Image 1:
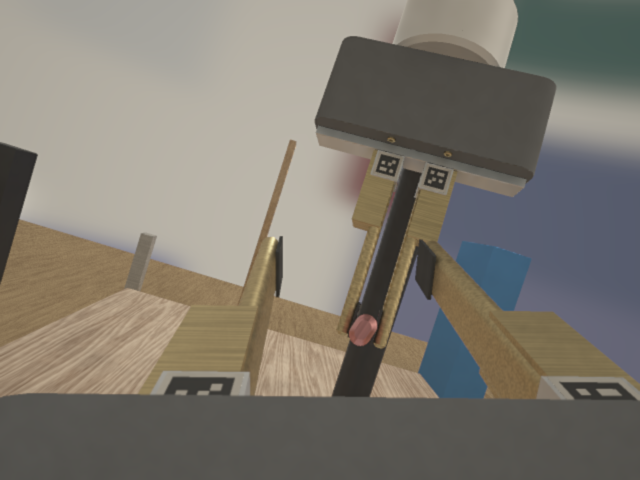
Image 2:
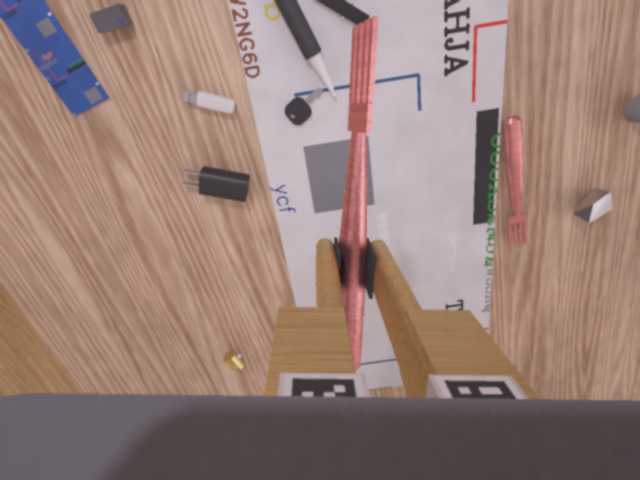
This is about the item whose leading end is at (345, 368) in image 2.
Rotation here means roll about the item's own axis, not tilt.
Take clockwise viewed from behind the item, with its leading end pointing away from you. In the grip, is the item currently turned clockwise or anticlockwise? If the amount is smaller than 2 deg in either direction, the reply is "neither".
anticlockwise

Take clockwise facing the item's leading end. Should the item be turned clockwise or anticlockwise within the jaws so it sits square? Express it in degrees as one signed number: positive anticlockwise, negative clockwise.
17

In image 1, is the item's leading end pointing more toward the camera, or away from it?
toward

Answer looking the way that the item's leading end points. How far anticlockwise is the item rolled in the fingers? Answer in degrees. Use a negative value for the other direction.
17
